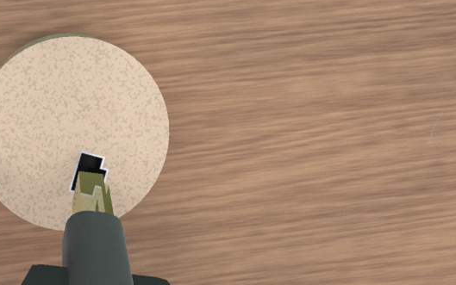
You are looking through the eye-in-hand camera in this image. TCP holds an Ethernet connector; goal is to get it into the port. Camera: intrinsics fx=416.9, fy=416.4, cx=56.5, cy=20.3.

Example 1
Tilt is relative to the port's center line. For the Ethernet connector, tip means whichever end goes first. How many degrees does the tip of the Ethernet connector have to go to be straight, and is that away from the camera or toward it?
16.9°, away from the camera
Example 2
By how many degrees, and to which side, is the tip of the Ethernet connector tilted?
9.1° to the right
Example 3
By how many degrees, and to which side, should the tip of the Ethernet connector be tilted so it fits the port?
9.1° to the left
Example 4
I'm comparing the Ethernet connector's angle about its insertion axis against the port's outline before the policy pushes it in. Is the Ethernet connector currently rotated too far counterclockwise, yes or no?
Yes.
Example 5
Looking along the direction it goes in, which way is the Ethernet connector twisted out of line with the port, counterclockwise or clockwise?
It's twisted 8.0° counterclockwise out of line.
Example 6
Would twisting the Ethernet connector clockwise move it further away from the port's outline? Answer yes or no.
No
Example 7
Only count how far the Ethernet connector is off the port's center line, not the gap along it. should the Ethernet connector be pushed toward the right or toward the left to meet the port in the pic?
toward the right
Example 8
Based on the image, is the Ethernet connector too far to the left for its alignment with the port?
Yes
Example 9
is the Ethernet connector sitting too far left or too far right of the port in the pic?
too far left
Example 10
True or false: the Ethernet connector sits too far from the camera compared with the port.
False
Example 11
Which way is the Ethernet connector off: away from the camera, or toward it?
toward
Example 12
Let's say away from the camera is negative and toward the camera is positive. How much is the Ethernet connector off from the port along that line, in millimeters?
+2 mm
